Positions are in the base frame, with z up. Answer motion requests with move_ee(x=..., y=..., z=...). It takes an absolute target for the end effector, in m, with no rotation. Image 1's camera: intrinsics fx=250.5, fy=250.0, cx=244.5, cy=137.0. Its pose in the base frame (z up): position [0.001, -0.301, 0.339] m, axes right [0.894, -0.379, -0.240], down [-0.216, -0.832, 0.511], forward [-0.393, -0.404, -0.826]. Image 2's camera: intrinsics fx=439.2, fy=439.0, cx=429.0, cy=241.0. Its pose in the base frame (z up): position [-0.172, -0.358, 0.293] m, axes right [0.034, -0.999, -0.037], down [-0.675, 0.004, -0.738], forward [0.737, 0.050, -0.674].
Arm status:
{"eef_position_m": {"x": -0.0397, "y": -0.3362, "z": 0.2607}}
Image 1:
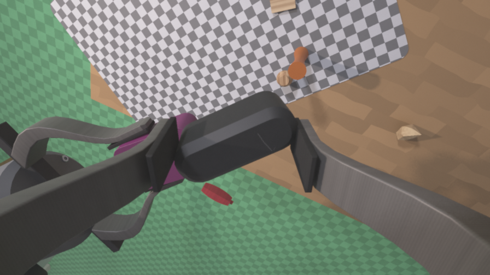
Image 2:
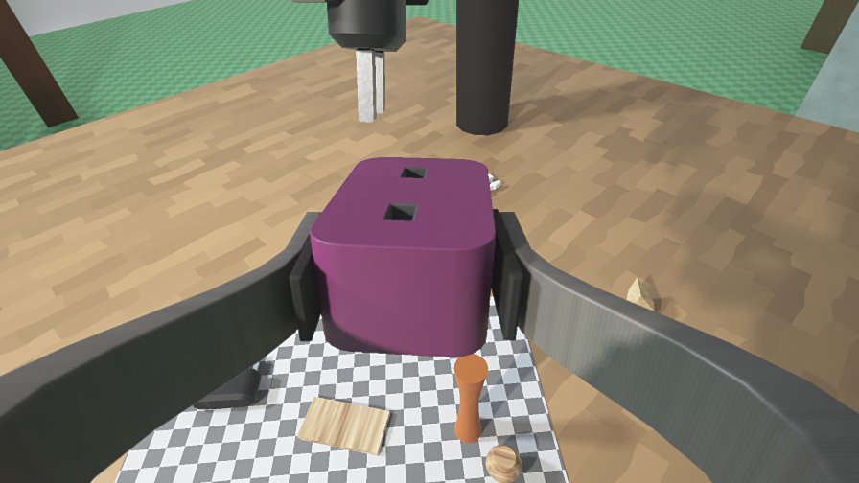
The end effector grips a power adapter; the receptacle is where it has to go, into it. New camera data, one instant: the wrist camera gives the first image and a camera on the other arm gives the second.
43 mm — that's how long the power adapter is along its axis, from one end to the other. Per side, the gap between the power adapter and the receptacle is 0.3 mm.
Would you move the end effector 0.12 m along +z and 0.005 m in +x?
move_ee(x=-0.0347, y=-0.3362, z=0.3807)
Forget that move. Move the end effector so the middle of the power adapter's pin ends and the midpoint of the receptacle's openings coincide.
move_ee(x=-0.0882, y=-0.3506, z=0.2686)
